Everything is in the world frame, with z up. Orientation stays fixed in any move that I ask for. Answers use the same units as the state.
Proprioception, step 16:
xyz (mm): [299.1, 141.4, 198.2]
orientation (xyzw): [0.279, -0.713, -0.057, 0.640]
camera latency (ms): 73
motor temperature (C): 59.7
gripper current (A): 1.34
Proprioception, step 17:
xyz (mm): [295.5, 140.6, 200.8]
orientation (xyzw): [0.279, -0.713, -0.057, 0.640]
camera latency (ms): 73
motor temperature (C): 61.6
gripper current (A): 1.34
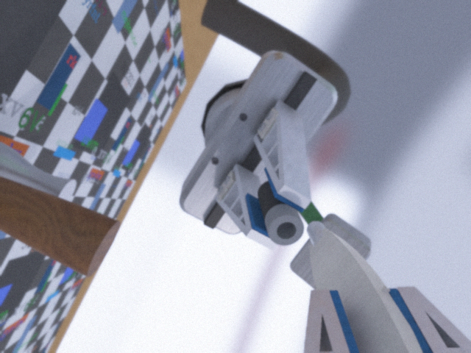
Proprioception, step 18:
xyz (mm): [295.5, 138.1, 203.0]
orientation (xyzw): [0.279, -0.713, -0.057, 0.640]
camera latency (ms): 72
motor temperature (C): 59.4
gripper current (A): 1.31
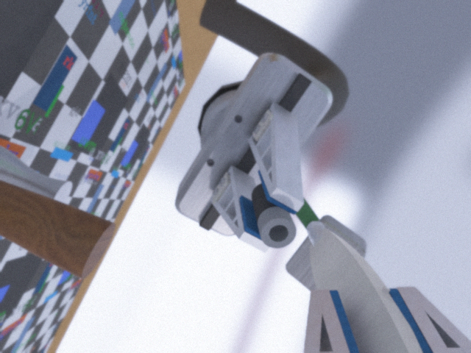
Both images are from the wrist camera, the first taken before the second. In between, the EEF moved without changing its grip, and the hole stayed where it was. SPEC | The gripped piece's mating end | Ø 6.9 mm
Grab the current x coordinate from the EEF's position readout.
295.5
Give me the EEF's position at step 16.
[299.1, 141.4, 198.2]
